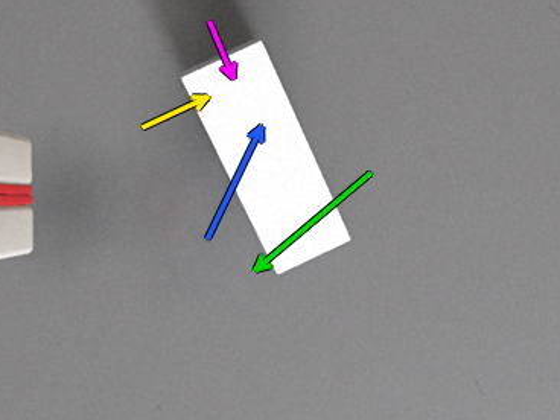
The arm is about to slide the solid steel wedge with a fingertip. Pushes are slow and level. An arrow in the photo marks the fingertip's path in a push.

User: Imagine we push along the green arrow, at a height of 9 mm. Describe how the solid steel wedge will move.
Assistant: It slides, and turns clockwise by about 40° (seen from above).
